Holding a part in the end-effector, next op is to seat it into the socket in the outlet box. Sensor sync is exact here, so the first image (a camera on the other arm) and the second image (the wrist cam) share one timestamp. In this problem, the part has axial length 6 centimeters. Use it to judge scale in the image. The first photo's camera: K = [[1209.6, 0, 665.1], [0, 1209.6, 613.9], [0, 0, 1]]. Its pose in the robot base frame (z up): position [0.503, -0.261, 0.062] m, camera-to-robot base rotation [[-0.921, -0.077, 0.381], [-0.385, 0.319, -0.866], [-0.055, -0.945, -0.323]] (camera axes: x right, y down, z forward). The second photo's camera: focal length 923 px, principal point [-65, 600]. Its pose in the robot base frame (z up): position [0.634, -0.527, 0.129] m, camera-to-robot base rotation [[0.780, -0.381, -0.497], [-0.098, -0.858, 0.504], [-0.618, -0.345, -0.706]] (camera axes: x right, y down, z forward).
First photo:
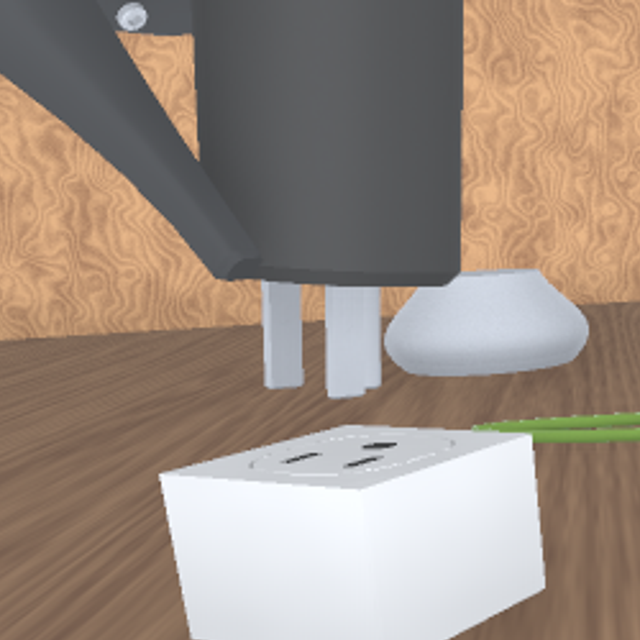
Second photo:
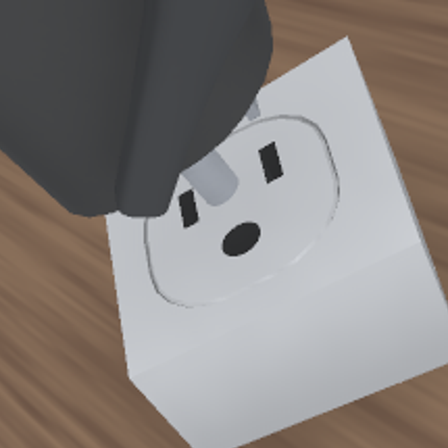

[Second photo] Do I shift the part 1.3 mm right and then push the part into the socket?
Not yet. That move goes the wrong way. Swing the part's back end 6° right and 4° farther from the camera, pivoting on its tip. Move the part 1.3 mm left. Then push it straight in.
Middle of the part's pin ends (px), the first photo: [339, 390]
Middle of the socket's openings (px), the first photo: [354, 453]
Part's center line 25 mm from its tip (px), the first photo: [336, 221]
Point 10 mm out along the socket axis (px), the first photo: [345, 389]
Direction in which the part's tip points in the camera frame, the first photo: [-0.06, 0.95, 0.30]
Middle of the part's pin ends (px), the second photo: [215, 159]
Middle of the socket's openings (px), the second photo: [234, 210]
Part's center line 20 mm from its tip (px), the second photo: [138, 65]
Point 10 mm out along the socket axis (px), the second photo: [205, 163]
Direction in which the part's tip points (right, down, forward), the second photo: [0.68, 0.24, 0.69]
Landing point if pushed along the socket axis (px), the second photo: [243, 205]
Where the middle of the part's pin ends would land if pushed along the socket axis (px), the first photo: [347, 452]
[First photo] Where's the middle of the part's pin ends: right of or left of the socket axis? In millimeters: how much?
1.0 mm left
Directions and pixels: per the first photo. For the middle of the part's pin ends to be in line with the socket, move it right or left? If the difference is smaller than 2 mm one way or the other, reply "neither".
neither
